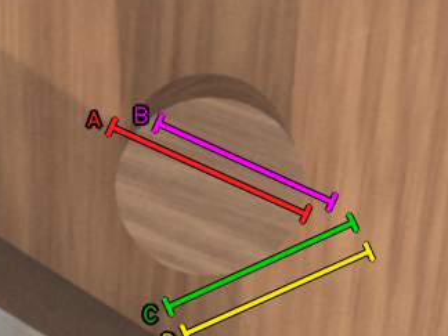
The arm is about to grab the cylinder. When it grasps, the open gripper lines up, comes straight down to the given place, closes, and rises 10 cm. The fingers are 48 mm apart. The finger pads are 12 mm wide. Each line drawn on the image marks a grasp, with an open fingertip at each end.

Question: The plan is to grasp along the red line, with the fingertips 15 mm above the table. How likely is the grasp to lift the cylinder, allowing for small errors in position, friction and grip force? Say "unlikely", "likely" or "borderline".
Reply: likely
